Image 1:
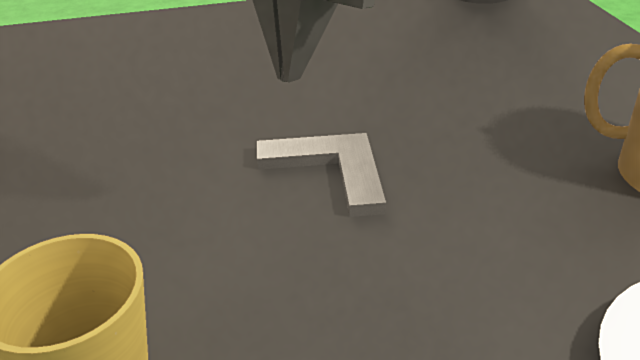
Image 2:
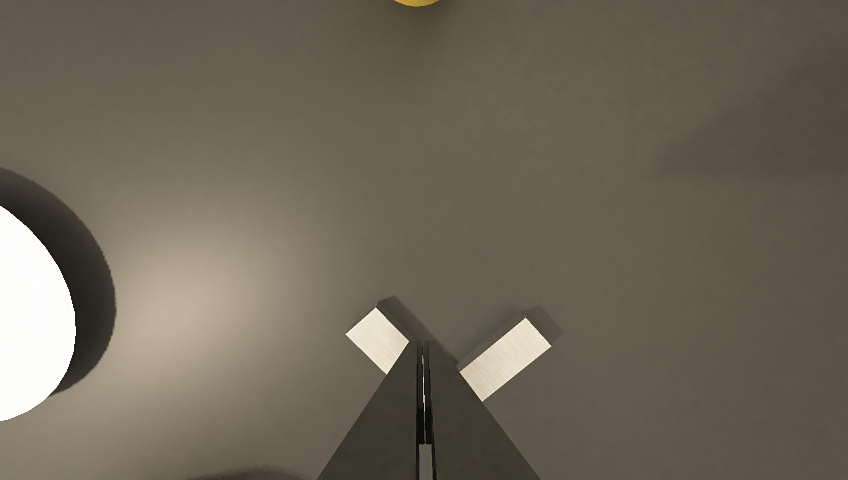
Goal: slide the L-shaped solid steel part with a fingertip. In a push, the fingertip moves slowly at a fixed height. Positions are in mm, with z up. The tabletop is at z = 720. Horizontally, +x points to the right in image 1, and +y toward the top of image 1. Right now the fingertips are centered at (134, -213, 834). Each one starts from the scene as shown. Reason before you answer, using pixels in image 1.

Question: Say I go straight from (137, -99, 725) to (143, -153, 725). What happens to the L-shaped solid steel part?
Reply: Center of mass: (332, 163)
Path: (306, 132) to (311, 167)
Looking along the push, its line passes 17 mm right of the center of mass.
Pushing on the right turns it counterclockwise.
Answer: It slides, and turns counterclockwise by about 25° (seen from above).

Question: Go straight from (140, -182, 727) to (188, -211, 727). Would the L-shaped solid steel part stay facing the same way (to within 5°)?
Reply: Center of mass: (332, 163)
Path: (306, 188) to (373, 210)
Looking along the push, its line passes 39 mm right of the center of mass.
Pushing on the right turns it counterclockwise.
Answer: No
